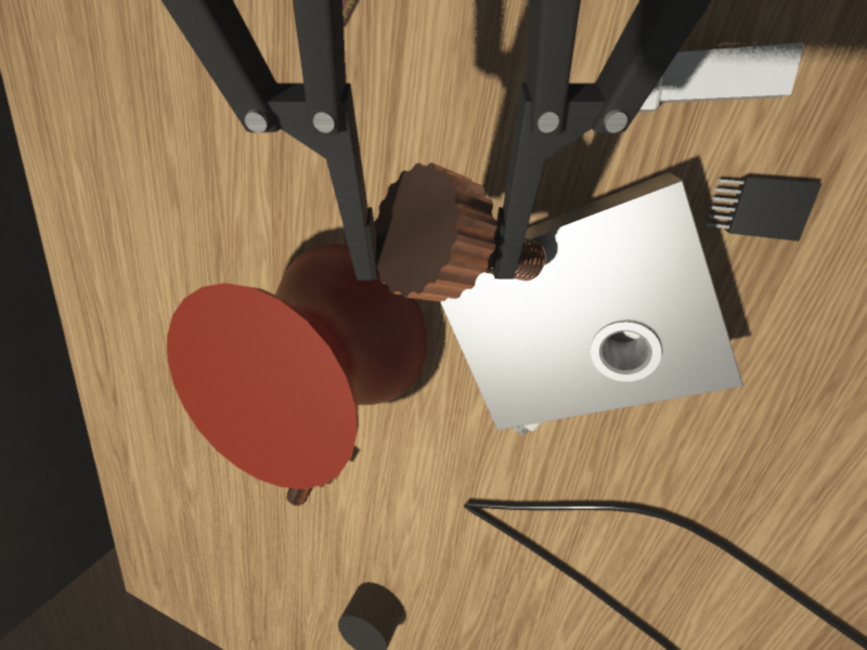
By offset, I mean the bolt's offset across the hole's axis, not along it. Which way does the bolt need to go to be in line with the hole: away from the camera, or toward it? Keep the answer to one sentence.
It needs to go away from the camera.
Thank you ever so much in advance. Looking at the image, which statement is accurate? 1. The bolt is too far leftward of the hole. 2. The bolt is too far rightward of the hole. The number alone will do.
1
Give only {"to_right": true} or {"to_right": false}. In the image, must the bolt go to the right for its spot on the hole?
{"to_right": true}
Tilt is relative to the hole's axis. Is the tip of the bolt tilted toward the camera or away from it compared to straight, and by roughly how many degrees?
Away from the camera, 19°
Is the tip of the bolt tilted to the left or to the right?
The tip is tilted to the right.
